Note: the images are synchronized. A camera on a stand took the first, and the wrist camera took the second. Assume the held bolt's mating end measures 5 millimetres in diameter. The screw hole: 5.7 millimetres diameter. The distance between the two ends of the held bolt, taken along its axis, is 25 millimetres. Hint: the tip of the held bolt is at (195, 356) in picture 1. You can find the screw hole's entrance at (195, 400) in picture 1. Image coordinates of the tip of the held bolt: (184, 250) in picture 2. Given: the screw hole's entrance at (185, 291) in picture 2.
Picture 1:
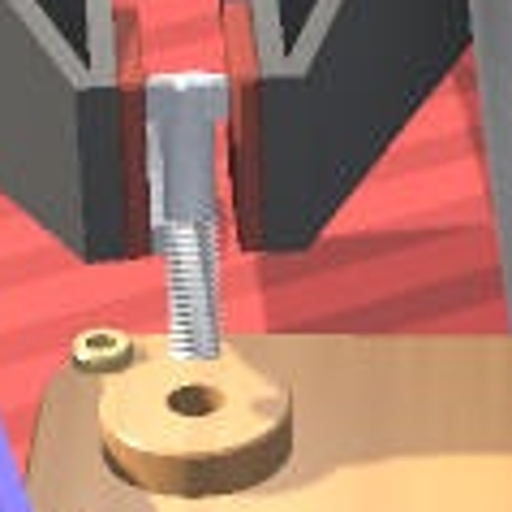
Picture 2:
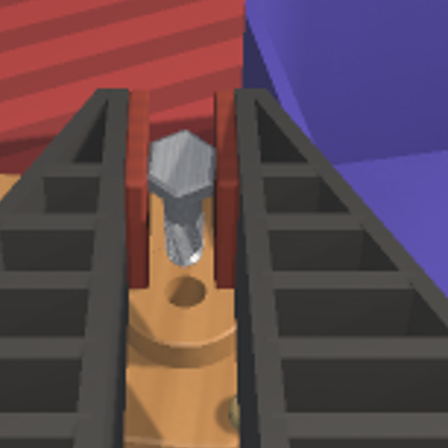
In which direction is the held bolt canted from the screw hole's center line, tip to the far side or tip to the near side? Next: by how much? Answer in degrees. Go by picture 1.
19.8° to the near side

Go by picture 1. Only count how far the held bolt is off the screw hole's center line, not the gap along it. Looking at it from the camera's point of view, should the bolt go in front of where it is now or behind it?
behind

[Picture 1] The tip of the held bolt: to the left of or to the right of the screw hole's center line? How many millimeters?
0 mm

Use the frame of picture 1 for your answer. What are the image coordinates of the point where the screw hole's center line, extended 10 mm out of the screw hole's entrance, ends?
(192, 307)

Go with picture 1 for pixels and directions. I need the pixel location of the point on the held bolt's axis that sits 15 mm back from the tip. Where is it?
(190, 192)

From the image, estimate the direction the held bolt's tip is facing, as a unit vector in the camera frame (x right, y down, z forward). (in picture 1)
[0.03, 0.96, 0.29]

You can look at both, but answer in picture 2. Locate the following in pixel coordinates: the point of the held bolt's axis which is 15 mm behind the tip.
(182, 200)

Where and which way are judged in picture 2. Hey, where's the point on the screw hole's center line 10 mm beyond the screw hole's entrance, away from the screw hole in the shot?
(185, 239)

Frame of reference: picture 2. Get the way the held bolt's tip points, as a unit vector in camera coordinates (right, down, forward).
[0.02, 0.50, 0.86]

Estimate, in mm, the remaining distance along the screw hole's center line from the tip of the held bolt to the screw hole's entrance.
6 mm

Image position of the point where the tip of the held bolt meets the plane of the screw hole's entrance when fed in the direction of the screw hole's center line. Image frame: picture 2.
(184, 280)

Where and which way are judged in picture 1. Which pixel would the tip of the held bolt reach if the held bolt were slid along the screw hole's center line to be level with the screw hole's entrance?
(197, 411)

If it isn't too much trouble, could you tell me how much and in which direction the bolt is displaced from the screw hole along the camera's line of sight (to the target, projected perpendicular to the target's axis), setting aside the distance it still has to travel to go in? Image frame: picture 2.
2 mm away from the camera

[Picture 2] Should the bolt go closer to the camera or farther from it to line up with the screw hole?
Closer
